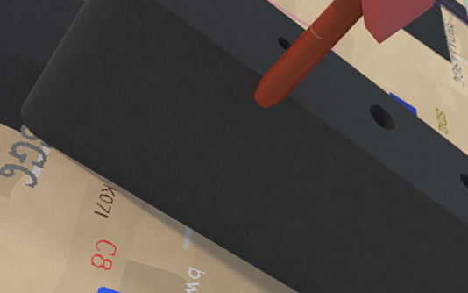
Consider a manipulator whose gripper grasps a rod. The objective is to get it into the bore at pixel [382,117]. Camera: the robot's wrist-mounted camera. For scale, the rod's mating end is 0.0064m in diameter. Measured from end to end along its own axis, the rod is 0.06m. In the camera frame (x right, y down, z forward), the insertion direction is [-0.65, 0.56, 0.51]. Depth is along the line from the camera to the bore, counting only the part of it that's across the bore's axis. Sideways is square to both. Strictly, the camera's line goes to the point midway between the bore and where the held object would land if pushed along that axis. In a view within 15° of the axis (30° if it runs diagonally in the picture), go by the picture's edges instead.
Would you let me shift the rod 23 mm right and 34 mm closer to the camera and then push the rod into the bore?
Not yet. That move goes the wrong way. Tilt the rod's tail end 8° closer to the camera, pivoting on its tip. Shift the rod 23 mm right and 34 mm farther from the camera. Then push it straight in.
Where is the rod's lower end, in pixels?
(261, 101)
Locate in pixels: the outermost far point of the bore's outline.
(386, 111)
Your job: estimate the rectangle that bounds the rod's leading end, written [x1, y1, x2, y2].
[254, 94, 268, 108]
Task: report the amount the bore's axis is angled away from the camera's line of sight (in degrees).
61°
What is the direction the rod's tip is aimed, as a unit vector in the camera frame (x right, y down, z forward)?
[-0.69, 0.62, 0.38]
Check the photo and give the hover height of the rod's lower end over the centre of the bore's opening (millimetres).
0 mm
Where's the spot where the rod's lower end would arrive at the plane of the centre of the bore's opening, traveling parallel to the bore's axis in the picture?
(260, 102)
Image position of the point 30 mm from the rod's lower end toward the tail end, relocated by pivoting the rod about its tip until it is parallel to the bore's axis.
(346, 6)
